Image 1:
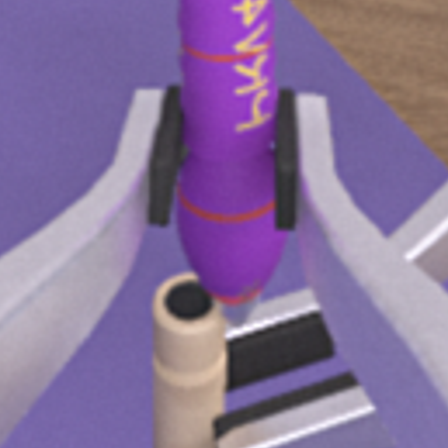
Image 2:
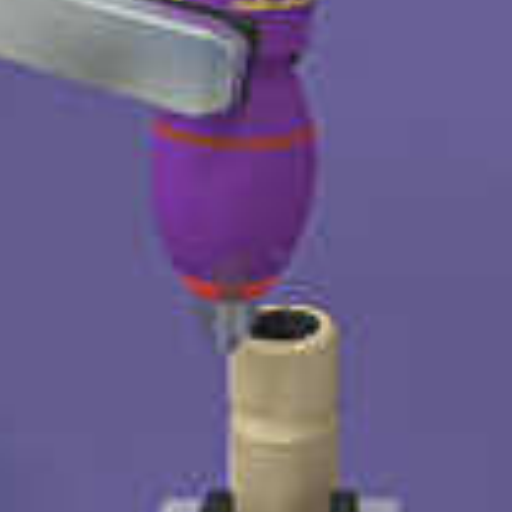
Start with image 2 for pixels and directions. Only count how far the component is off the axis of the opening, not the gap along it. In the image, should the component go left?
No
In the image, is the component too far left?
Yes
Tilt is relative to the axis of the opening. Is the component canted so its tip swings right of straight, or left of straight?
Left
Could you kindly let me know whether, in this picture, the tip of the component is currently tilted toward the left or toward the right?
The tip is tilted toward the left.
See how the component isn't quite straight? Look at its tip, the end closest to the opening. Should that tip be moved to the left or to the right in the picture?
Right
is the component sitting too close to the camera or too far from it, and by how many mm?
too close to the camera, 4 mm
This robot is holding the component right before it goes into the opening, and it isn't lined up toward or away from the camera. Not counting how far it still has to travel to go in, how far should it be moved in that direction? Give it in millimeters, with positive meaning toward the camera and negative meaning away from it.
-4 mm
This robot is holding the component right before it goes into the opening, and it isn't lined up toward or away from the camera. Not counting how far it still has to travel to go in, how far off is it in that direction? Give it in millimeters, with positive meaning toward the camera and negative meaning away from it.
+4 mm
